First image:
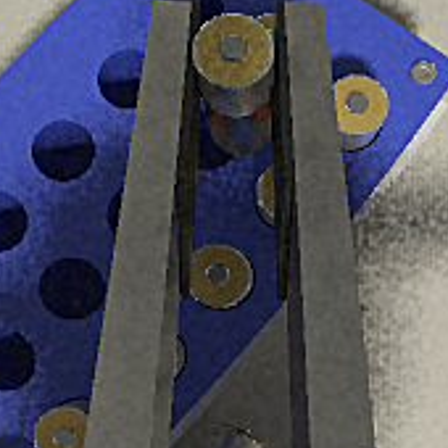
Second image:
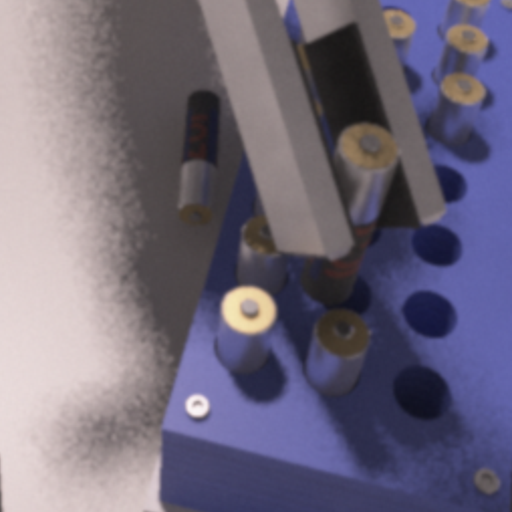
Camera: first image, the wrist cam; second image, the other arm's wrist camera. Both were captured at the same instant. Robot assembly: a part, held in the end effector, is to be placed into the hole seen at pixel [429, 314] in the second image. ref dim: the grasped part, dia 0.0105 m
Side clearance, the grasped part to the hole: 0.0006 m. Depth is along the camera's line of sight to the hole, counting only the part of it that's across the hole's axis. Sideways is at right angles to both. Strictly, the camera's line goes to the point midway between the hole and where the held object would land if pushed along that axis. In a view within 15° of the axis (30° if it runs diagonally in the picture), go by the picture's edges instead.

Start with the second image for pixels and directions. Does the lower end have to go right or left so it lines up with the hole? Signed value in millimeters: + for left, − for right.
-21.8

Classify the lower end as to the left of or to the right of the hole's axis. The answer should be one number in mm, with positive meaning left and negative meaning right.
21.8

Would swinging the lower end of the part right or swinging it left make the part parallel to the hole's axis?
Right
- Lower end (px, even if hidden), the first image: (242, 126)
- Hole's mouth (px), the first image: (129, 78)
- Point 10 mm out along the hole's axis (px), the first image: (121, 65)
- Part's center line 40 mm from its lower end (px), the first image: (233, 58)
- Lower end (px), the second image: (325, 283)
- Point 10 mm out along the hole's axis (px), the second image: (440, 288)
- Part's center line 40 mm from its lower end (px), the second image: (364, 160)
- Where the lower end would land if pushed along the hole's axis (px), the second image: (319, 306)
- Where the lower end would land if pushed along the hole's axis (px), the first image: (242, 135)
